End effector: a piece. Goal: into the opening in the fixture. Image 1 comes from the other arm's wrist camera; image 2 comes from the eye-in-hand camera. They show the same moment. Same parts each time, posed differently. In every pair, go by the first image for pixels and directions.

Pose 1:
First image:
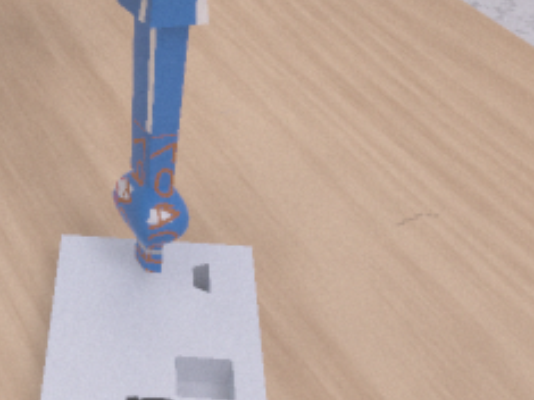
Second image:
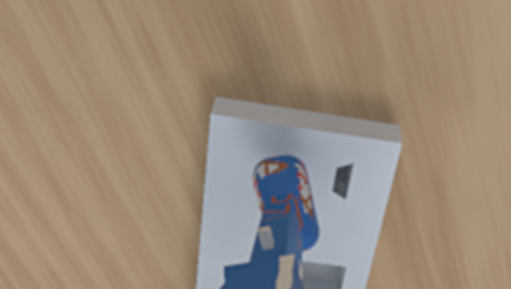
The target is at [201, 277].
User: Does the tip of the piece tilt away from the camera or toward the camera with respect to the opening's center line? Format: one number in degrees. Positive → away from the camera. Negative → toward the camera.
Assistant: -10

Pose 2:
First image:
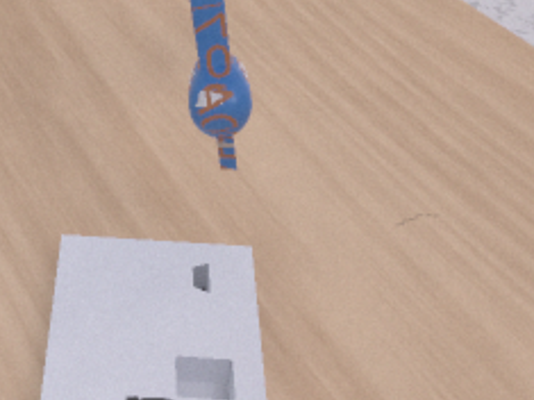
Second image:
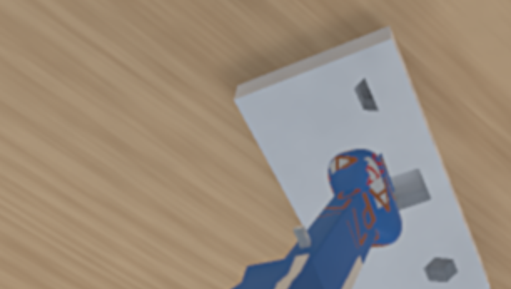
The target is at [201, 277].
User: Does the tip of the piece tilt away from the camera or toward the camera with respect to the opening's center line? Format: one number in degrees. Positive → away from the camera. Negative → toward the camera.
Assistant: -11

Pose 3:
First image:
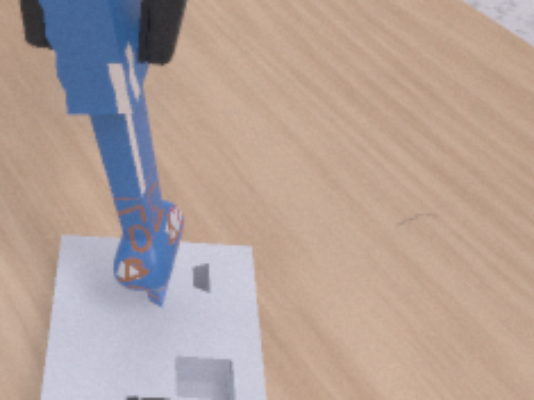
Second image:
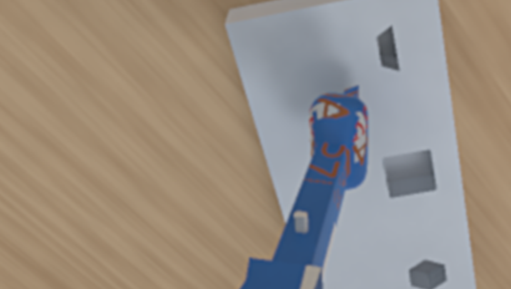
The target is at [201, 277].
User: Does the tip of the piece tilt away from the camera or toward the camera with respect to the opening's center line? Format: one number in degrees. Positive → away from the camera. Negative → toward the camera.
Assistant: 8

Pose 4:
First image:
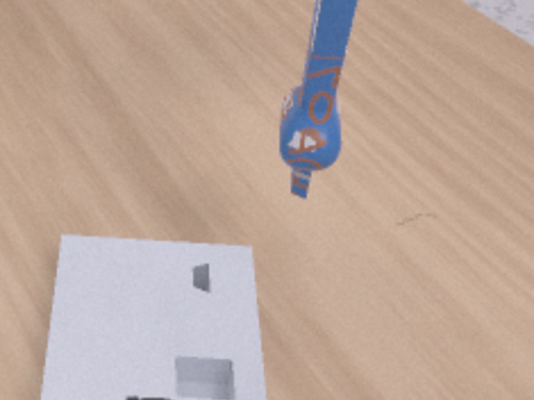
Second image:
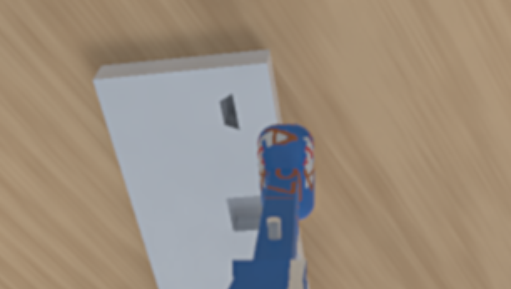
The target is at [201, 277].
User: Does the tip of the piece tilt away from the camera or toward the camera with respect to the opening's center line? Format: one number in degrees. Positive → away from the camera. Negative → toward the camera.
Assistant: 0

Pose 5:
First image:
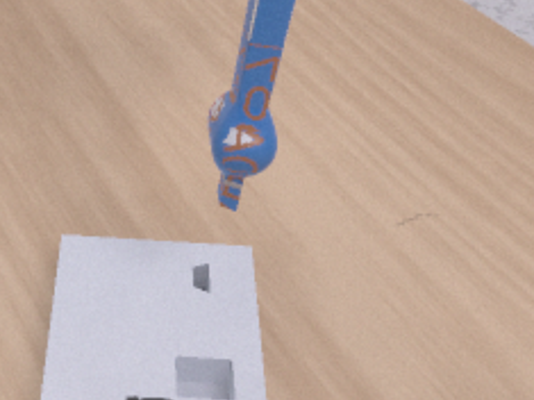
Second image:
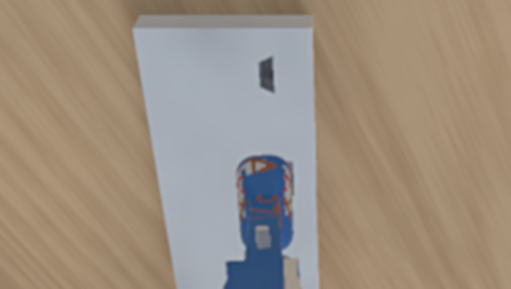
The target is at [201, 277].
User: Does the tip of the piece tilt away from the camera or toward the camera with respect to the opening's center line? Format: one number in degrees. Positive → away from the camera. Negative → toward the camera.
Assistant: -11

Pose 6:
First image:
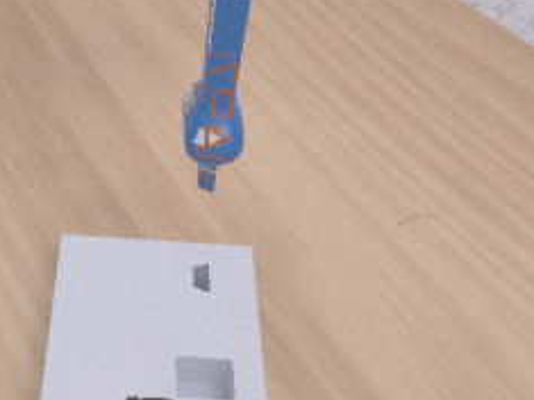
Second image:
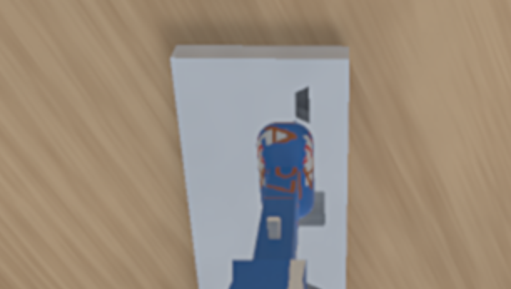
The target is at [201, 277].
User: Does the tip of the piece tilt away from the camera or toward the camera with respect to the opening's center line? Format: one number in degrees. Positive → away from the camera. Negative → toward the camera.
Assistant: 2
